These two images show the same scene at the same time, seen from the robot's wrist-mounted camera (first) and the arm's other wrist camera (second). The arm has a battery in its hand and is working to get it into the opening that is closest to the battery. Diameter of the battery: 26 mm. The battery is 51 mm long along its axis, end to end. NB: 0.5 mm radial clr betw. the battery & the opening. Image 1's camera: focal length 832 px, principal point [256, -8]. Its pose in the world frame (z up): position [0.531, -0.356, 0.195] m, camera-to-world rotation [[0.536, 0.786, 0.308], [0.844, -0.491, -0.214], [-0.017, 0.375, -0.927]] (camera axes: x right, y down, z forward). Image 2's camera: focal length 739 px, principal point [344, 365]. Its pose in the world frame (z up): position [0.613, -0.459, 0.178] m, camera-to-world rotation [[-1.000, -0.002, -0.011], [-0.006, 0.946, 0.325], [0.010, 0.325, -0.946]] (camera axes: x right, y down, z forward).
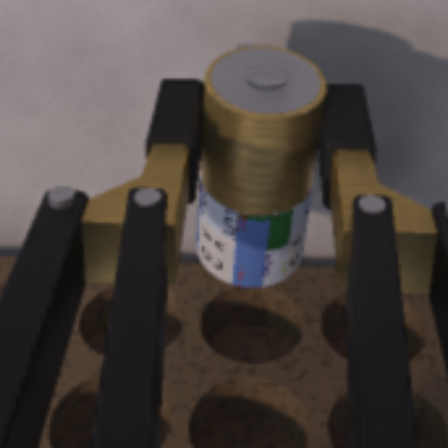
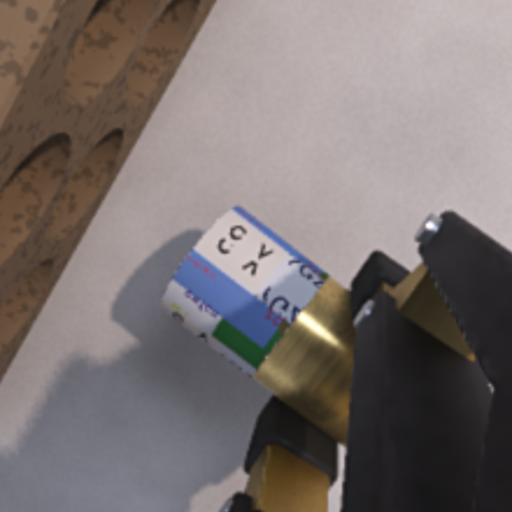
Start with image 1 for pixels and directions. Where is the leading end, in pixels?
[249, 245]

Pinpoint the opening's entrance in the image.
[252, 322]

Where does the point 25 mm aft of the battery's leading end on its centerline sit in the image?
[257, 167]

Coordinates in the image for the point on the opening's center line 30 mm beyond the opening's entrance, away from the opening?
[255, 226]

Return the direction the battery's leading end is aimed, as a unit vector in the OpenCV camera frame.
[-0.07, 0.86, 0.50]

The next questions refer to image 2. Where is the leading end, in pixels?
[199, 256]

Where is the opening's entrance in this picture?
[85, 187]

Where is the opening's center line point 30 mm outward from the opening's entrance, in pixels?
[216, 271]

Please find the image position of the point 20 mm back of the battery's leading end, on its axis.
[279, 317]

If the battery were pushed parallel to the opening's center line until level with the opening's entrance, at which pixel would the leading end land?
[85, 182]

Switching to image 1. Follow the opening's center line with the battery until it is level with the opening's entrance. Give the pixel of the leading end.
[247, 327]

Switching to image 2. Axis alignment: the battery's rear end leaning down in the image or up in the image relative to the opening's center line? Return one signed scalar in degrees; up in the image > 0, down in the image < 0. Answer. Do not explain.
-5

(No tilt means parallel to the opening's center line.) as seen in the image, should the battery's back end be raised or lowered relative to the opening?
it should be raised.

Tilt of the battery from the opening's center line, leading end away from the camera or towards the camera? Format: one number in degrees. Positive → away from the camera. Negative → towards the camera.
7

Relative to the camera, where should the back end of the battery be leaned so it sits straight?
Away from the camera

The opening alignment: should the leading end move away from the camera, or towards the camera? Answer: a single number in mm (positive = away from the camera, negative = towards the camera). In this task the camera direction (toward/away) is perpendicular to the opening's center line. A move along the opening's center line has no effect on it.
2.0

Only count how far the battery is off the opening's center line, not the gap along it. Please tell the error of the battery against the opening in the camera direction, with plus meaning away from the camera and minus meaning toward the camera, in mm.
-2.0 mm

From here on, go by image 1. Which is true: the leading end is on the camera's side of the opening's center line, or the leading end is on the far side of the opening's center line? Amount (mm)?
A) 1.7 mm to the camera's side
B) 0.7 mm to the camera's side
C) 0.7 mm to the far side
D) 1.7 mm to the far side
A
